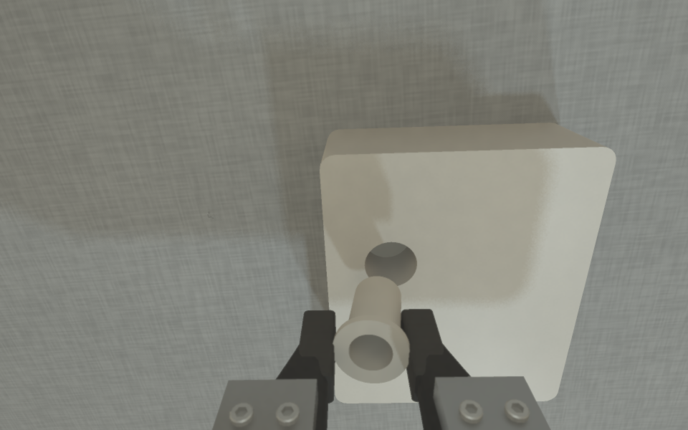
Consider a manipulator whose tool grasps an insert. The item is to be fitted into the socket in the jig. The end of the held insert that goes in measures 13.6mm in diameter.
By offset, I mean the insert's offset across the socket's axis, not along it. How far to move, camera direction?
5.8 mm toward the camera.

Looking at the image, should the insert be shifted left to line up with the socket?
No

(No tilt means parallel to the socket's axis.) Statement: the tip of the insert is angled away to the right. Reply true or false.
true

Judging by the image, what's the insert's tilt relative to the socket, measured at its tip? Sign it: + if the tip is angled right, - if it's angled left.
6°

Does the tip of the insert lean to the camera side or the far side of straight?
It leans to the far side, by 4°.

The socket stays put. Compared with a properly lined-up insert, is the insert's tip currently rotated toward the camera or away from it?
The tip is rotated 4° away from the camera.

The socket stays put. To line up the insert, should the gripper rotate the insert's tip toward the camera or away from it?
Rotate the tip 4° toward the camera.
